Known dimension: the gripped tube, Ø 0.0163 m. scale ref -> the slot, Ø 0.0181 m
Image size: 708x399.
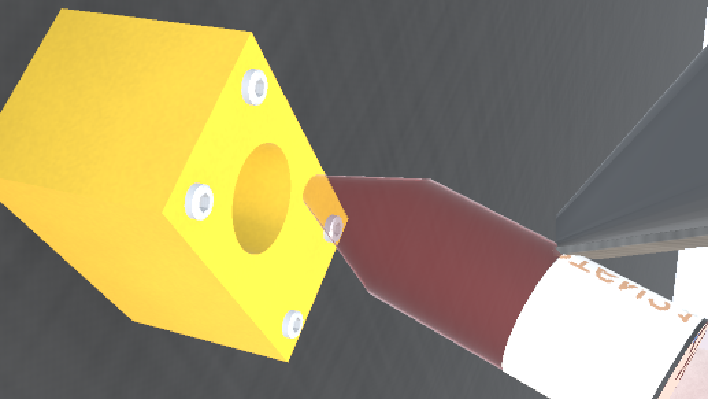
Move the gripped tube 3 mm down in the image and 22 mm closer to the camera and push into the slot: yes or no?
No. That move goes the wrong way. Tilt the gripped tube's tail end 15.6° up in the image and 2.3° farther from the camera, pivoting on its leading end. Shift the gripped tube 3 mm down in the image and 22 mm farther from the camera. Then slide it straight in.
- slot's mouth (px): (263, 199)
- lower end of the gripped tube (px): (312, 189)
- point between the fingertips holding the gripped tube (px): (575, 355)
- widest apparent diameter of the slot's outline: 113 px
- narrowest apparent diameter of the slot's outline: 56 px
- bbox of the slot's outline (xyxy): [232, 142, 290, 254]
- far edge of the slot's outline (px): (289, 203)
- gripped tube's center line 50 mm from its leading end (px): (656, 376)
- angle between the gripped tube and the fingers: 44.0°
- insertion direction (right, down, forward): [-0.91, -0.23, 0.36]
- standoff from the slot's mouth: 19 mm
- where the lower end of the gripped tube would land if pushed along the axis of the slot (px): (189, 166)
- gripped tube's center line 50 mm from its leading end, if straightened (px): (702, 262)
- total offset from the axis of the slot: 22 mm
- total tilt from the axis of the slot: 15.8°
